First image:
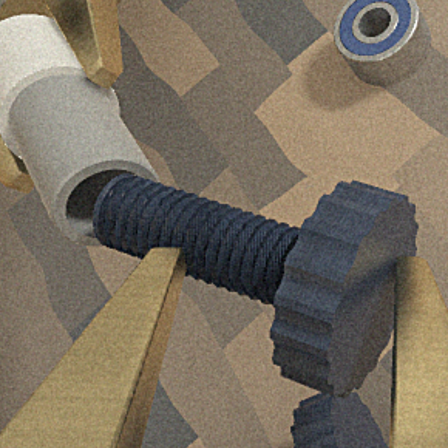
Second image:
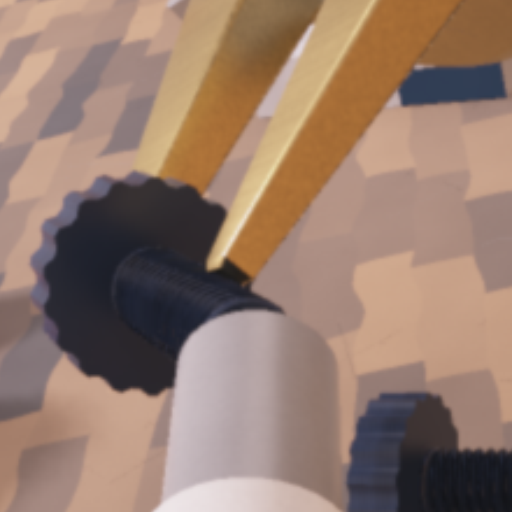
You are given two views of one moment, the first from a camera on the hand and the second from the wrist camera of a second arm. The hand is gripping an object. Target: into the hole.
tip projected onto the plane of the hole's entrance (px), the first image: (111, 198)
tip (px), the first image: (118, 210)
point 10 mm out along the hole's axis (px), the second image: (262, 315)
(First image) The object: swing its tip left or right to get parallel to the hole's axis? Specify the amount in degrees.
33° right
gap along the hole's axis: 3.2 mm
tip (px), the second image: (249, 352)
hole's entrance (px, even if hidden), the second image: (259, 373)
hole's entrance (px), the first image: (109, 204)
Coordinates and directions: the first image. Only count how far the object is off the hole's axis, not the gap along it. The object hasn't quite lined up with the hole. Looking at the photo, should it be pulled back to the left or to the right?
It should be pulled back to the left.
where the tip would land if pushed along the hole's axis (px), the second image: (248, 371)
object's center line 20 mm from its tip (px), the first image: (230, 248)
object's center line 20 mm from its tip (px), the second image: (190, 314)
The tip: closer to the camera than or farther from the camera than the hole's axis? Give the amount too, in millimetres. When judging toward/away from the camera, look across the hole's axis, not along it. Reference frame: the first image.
0.9 mm closer
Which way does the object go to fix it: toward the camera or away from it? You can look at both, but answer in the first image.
Away from the camera, 0.9 mm.
